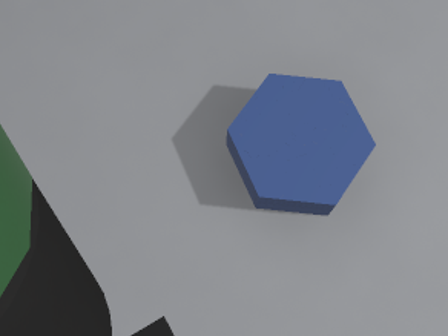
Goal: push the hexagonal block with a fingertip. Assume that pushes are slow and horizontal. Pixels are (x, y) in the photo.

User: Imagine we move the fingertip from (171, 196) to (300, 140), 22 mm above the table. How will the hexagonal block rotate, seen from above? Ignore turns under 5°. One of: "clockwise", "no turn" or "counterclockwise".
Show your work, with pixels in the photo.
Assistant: In the photo, it goes mostly right.
The center of mass is at (298, 144). Projected to the push's height, it's at (300, 140).
The push's line passes through the center of mass.
Pushing right, through the center of mass, slides it with almost no turn.
Answer: no turn
